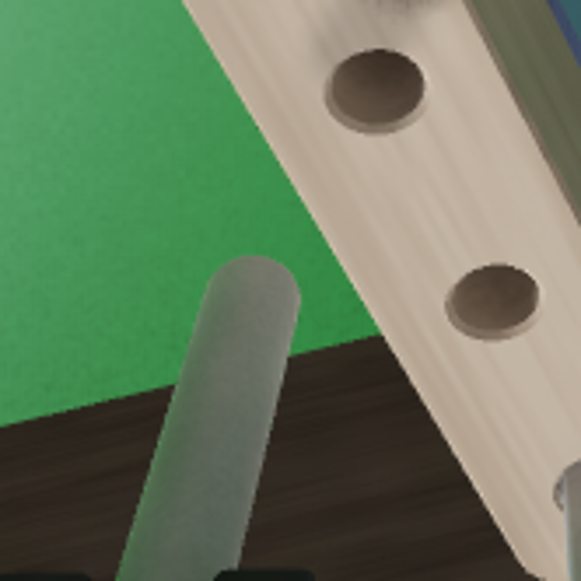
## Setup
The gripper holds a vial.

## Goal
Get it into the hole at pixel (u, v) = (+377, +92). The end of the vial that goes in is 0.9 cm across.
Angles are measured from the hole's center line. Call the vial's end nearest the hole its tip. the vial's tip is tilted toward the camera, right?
no
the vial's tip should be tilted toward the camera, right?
yes
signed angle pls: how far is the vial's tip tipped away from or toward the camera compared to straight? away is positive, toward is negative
+3°
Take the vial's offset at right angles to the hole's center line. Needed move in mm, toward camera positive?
7.8 mm
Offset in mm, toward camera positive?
-7.8 mm
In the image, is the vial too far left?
Yes
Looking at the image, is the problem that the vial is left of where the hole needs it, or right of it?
It's left of it.
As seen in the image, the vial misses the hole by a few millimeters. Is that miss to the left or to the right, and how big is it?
To the left, 10.5 mm
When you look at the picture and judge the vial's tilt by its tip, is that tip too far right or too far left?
The tip is too far right.
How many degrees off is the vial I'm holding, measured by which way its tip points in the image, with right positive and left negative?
6°
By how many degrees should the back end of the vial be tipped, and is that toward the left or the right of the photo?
6°, toward the right.
